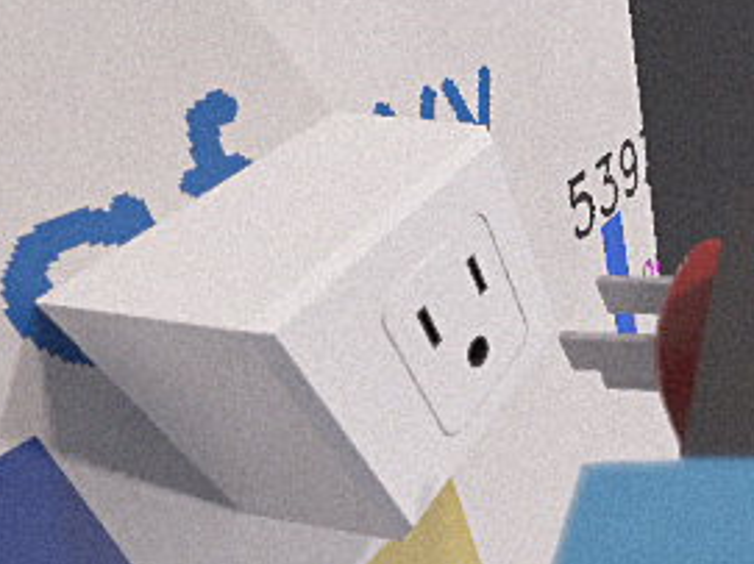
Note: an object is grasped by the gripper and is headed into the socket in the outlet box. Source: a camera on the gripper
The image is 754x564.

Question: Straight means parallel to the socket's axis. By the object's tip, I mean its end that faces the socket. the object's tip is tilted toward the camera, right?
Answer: no

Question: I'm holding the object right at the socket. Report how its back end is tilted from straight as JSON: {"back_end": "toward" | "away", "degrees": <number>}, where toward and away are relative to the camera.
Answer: {"back_end": "toward", "degrees": 4}

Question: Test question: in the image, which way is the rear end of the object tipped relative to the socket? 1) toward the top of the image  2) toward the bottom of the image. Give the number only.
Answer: 1

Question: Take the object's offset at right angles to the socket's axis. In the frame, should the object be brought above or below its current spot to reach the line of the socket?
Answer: Above

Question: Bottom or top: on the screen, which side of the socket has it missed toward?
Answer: bottom
